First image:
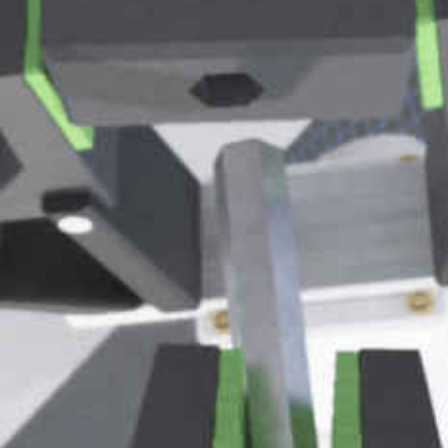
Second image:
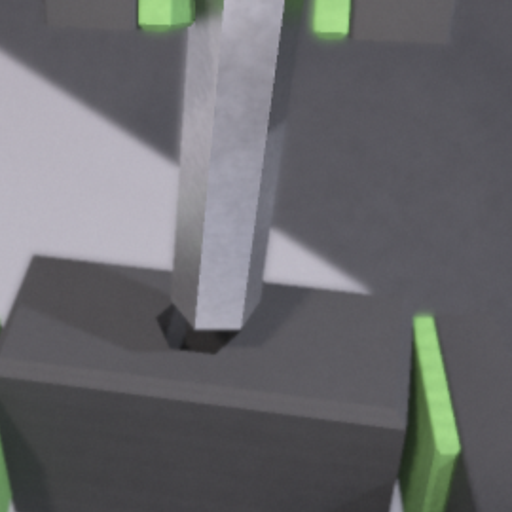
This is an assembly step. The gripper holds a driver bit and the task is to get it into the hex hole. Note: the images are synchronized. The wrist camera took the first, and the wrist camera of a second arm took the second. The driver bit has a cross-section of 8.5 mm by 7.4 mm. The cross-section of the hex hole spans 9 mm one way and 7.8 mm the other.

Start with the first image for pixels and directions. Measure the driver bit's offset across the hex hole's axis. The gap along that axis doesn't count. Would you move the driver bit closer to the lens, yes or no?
Yes

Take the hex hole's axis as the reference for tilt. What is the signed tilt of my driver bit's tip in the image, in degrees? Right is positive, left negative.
-4.4°

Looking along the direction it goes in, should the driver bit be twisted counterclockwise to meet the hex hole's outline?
No.

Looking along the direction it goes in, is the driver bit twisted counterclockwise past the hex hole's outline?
Yes.

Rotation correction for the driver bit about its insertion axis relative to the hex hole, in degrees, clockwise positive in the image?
+13.0

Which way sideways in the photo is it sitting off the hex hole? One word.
right

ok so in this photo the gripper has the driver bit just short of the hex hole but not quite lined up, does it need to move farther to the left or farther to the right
farther to the left

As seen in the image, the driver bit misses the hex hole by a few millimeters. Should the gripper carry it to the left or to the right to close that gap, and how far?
To the left, 2.2 mm
